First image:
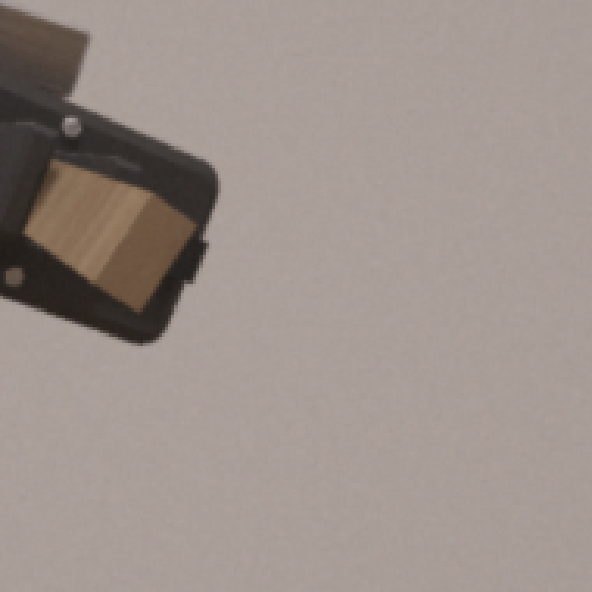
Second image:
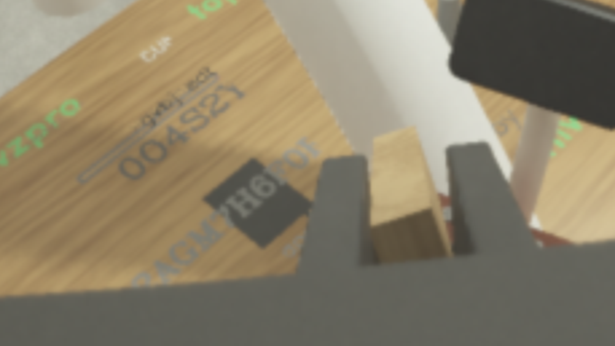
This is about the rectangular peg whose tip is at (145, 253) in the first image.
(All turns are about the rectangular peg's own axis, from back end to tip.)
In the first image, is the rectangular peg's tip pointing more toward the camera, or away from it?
Toward
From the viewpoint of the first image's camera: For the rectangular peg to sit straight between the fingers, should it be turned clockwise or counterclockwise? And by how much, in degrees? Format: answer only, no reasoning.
12 degrees counterclockwise
